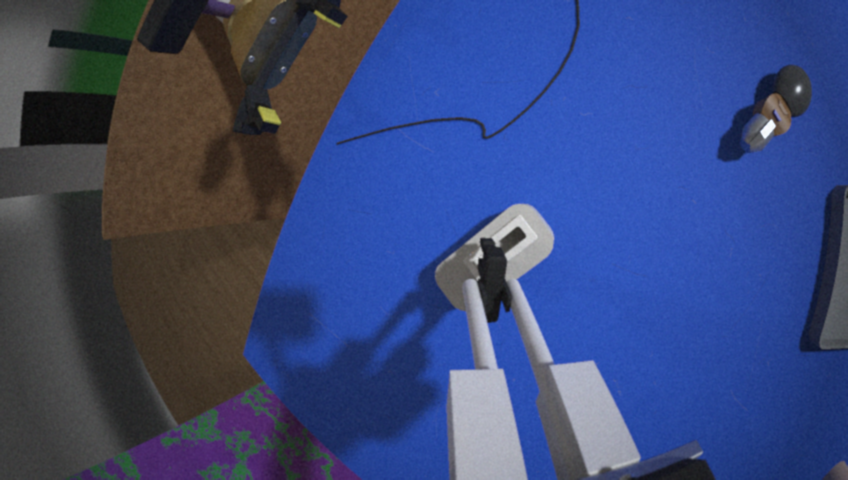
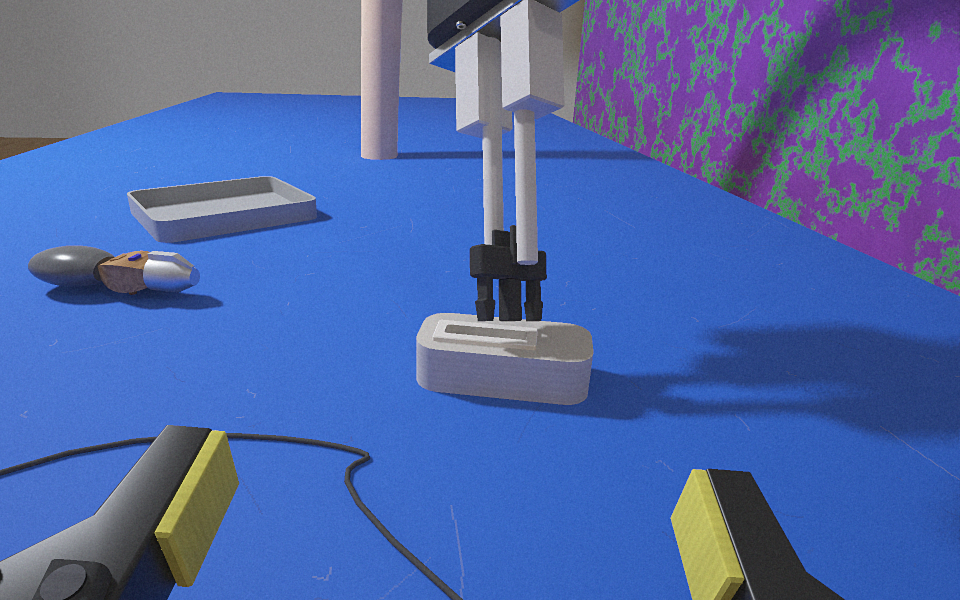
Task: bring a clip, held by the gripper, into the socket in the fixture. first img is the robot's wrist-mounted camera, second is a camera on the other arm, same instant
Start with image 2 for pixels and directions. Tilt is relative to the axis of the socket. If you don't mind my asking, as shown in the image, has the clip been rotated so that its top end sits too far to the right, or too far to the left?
Its top end sits 4° too far to the left.

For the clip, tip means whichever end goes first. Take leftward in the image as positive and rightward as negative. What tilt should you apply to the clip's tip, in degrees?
4°

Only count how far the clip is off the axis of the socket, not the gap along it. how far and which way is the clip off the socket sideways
11 mm right

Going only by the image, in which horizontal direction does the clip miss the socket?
Rightward

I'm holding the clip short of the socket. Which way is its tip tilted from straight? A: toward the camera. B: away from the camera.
A
